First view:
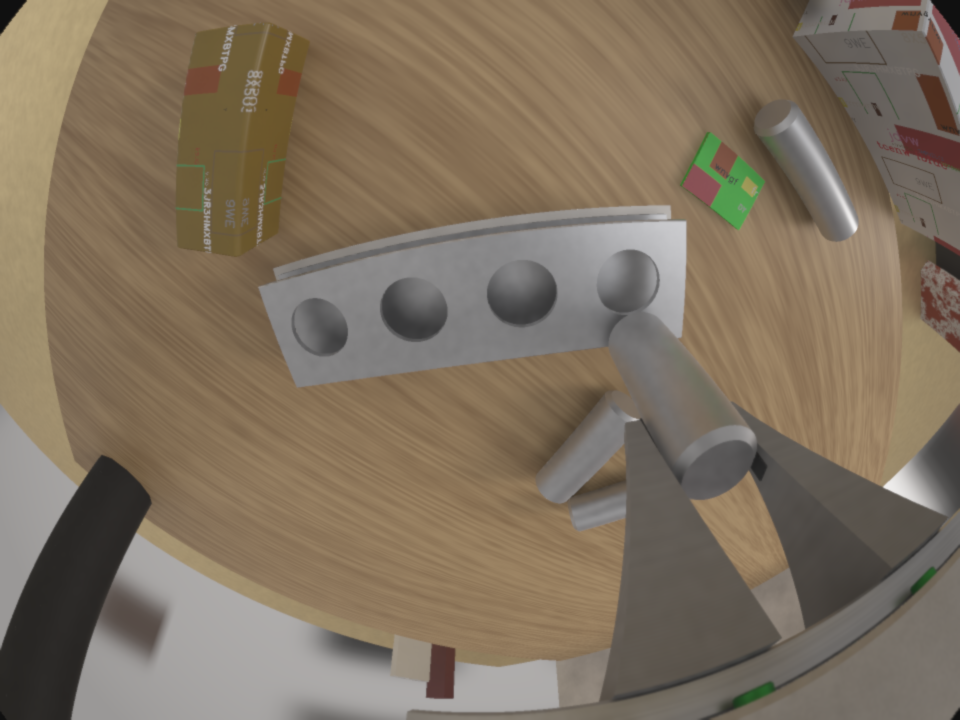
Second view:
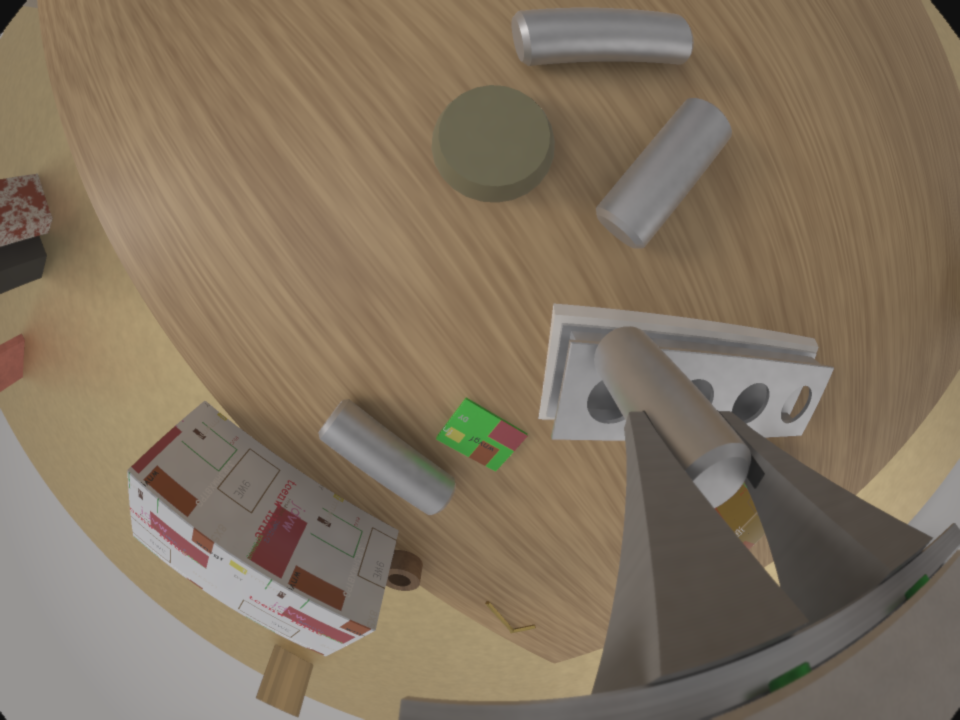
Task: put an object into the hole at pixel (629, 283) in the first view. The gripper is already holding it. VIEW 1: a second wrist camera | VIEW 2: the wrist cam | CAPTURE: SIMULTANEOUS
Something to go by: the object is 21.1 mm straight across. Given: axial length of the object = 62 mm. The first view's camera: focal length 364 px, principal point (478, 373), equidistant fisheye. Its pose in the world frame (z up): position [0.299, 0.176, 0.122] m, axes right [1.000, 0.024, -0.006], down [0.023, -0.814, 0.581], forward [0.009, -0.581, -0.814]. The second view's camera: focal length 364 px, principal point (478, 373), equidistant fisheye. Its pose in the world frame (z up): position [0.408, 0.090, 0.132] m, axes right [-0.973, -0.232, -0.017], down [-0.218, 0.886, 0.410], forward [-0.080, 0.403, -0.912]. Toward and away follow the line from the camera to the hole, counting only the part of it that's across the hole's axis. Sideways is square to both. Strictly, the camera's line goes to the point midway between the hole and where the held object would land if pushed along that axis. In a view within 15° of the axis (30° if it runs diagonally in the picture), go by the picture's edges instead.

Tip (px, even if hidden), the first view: (636, 339)
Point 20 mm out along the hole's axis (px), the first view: (654, 304)
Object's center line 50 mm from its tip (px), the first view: (697, 434)
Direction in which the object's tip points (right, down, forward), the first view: [0.07, -0.51, 0.86]
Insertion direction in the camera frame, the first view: [0.02, -0.50, 0.87]
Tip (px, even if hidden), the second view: (621, 352)
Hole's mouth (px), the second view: (615, 400)
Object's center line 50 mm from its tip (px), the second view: (692, 450)
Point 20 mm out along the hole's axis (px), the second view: (632, 434)
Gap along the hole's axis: 0.6 mm
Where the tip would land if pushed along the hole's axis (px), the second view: (620, 351)
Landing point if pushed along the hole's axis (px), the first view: (636, 338)

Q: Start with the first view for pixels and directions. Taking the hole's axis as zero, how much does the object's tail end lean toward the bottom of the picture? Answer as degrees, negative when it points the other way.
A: 0.5

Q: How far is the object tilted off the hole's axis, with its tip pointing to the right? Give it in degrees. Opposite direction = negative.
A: 2.9

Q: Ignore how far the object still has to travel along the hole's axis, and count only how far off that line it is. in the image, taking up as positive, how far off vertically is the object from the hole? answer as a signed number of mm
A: -19.0 mm

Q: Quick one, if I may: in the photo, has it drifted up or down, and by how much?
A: Down, 19.0 mm

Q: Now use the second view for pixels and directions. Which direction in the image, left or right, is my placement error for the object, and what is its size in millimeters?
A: Right, 10.5 mm

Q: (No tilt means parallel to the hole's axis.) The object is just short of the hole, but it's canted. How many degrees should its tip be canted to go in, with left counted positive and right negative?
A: -2.3°

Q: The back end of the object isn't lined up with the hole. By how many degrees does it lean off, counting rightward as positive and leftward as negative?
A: +2.3°

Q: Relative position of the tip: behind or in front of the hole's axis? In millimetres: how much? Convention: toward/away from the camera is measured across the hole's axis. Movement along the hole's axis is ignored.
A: In front, 16.8 mm

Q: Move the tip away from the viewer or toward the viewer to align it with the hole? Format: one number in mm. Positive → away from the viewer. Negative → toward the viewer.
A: 16.8
